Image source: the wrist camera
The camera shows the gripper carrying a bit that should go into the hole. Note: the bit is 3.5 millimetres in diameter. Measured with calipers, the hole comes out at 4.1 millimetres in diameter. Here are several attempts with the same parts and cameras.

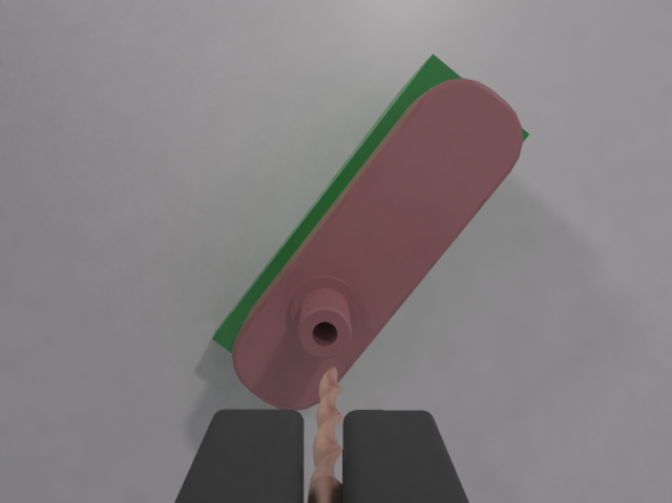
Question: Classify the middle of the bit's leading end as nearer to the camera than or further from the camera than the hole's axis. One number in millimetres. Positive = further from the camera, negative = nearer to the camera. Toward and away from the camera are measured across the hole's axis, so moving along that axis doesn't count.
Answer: 4.6
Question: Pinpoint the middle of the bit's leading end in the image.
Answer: [331, 377]
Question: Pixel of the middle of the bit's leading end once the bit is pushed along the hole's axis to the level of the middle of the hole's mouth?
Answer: [331, 361]
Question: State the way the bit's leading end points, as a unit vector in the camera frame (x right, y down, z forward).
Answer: [0.01, -0.15, 0.99]

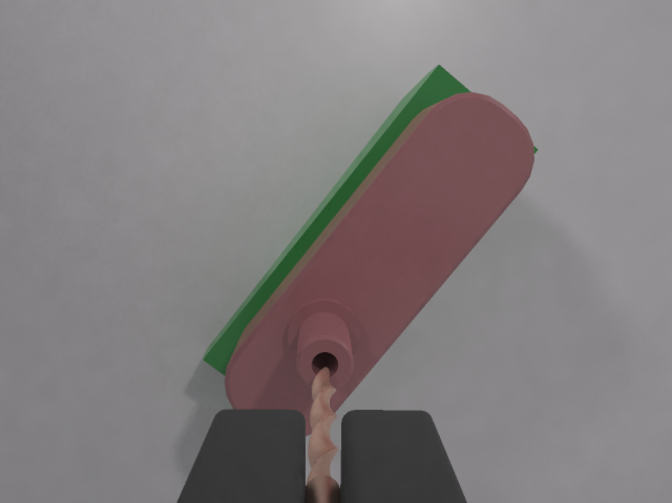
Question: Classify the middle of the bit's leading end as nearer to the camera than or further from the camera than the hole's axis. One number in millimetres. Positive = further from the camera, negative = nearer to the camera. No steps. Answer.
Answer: 1.8
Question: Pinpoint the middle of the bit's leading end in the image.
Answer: [324, 377]
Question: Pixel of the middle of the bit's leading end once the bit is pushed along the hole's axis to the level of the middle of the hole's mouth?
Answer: [324, 376]
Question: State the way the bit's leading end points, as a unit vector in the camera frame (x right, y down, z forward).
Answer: [-0.02, -0.15, 0.99]

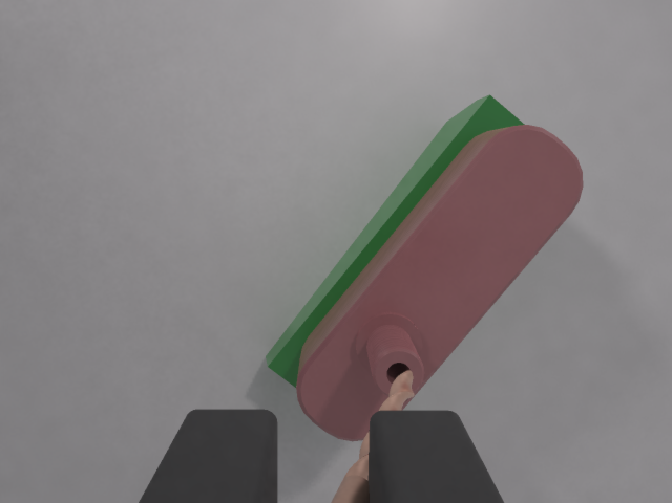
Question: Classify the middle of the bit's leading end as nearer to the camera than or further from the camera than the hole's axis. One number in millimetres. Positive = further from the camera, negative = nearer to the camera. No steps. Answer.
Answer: -2.8
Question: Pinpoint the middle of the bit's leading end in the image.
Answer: [407, 380]
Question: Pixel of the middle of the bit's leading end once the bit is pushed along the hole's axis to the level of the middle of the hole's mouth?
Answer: [398, 357]
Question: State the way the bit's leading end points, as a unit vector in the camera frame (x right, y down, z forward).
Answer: [0.28, -0.14, 0.95]

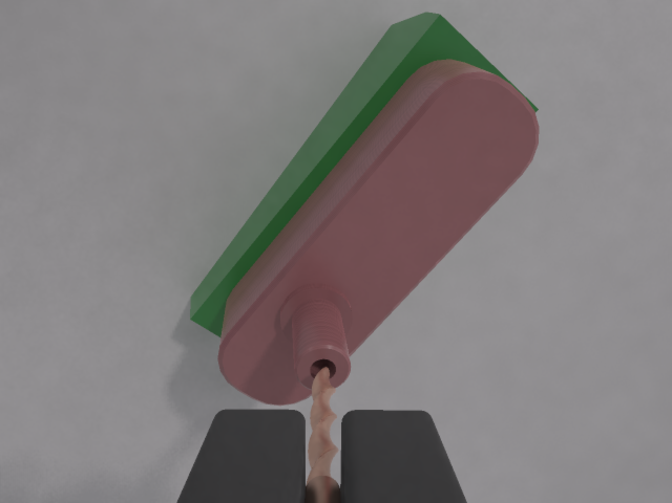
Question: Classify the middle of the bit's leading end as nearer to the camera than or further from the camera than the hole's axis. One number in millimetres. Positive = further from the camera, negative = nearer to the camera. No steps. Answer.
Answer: -0.1
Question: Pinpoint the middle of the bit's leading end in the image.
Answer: [324, 377]
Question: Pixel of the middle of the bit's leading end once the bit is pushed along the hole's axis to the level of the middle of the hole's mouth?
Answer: [322, 369]
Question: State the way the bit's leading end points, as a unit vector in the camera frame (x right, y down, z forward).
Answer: [-0.02, -0.15, 0.99]

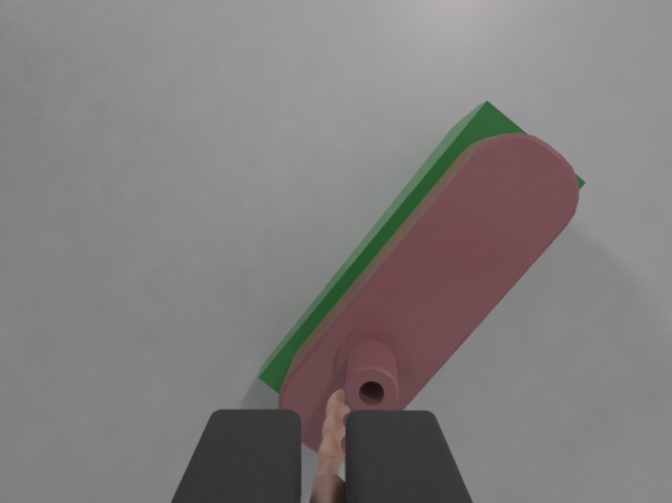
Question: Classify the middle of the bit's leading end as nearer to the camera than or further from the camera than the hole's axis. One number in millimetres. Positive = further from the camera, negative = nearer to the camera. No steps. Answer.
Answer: -1.0
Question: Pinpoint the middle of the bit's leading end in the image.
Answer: [339, 399]
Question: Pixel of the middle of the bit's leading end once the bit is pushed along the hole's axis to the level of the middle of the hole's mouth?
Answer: [341, 384]
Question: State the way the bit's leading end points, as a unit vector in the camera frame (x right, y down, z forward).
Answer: [0.04, -0.04, 1.00]

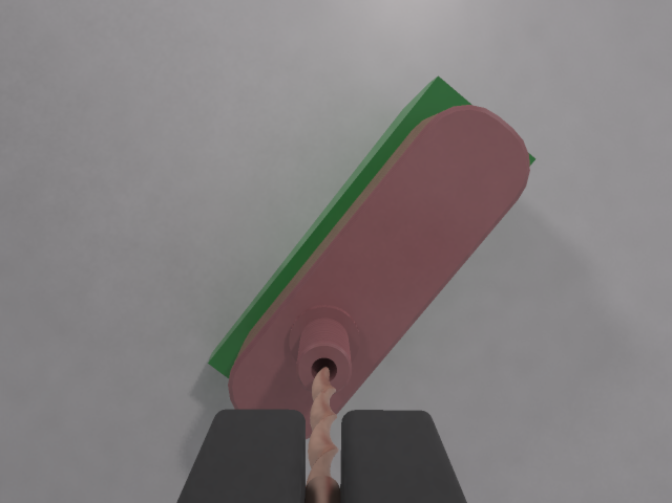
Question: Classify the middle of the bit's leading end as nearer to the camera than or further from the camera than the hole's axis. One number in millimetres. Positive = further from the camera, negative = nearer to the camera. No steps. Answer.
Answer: 0.0
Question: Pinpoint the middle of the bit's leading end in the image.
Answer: [324, 377]
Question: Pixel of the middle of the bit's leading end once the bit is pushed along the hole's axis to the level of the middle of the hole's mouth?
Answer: [324, 370]
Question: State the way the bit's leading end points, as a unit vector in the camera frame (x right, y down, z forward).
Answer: [-0.02, -0.15, 0.99]
